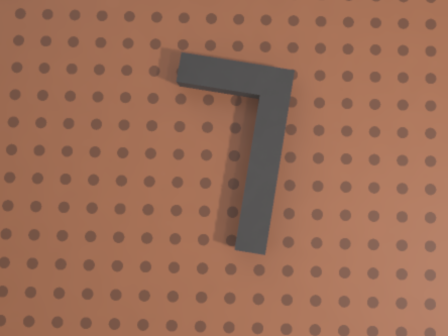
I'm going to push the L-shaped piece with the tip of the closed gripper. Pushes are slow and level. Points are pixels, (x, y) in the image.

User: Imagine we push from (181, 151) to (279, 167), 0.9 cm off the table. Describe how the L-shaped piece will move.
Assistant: It slides, and turns counterclockwise by about 25° (seen from above).

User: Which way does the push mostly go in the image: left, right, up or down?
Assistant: right
